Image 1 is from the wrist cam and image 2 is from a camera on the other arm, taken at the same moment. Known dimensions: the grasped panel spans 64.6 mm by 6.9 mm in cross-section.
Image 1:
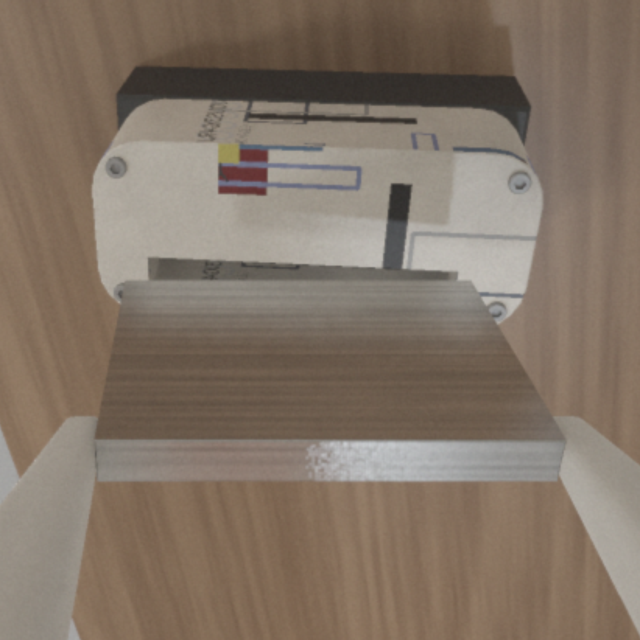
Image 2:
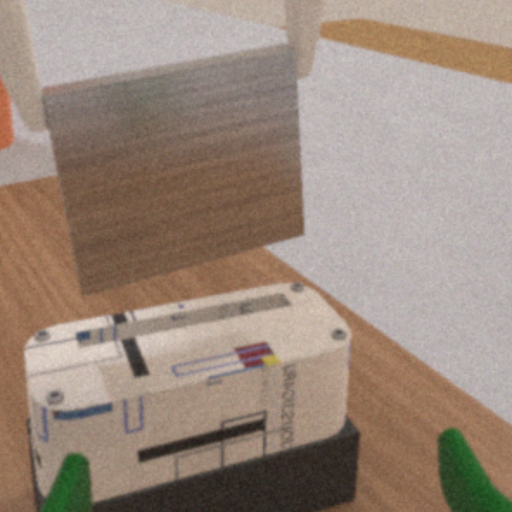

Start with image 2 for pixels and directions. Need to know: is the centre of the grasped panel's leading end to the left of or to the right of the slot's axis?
right
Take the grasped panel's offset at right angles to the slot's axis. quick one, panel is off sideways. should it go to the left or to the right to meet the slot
to the left
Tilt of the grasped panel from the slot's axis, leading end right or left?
right
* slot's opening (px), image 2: [187, 318]
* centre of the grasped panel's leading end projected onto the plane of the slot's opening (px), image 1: [302, 244]
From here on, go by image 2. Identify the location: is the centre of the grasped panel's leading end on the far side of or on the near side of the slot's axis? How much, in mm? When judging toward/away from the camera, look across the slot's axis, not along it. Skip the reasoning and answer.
8.3 mm to the near side
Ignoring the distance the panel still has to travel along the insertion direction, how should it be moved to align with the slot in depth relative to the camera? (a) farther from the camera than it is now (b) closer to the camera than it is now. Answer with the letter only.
a
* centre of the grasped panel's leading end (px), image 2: [195, 258]
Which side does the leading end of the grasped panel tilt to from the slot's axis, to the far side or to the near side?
far side
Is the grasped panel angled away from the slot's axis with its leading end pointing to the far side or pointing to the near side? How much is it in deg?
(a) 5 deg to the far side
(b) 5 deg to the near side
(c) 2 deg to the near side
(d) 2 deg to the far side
a
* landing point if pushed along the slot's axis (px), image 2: [195, 334]
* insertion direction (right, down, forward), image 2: [-0.02, 0.96, 0.29]
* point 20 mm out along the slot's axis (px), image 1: [295, 325]
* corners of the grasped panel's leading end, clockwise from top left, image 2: [78, 283], [294, 224], [304, 235], [82, 297]
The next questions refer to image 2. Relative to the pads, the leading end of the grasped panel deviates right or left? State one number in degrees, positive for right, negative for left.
0
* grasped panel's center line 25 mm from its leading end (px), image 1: [308, 357]
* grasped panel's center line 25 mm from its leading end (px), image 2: [186, 179]
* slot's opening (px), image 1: [299, 281]
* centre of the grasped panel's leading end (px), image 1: [297, 296]
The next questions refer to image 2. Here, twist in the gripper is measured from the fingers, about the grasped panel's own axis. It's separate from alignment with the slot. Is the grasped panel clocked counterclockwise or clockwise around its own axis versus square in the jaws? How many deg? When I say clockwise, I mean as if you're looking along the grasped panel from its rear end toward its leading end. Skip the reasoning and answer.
0 deg
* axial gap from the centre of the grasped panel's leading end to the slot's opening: 24.5 mm
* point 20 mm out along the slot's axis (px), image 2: [187, 259]
